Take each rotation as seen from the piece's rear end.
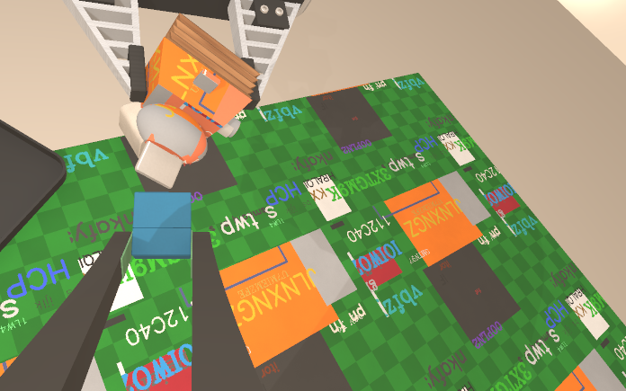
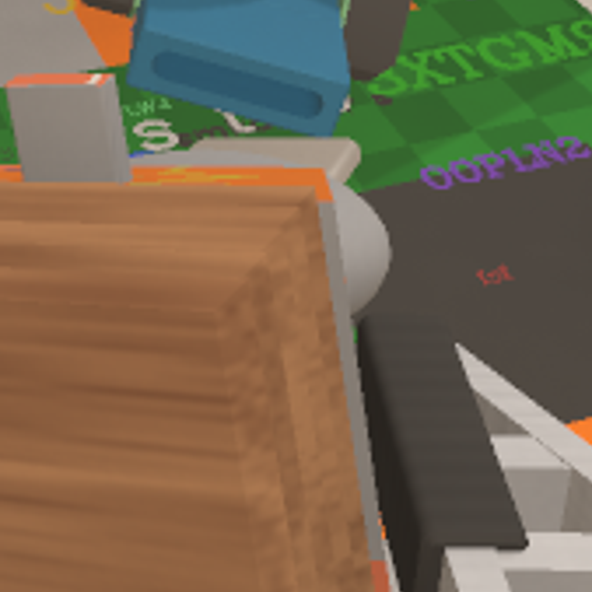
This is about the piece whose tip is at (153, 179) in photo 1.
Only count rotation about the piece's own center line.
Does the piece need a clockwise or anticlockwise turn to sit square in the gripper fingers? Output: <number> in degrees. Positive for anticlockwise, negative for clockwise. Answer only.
-12

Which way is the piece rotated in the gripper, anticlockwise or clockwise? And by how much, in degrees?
Anticlockwise, 12 degrees
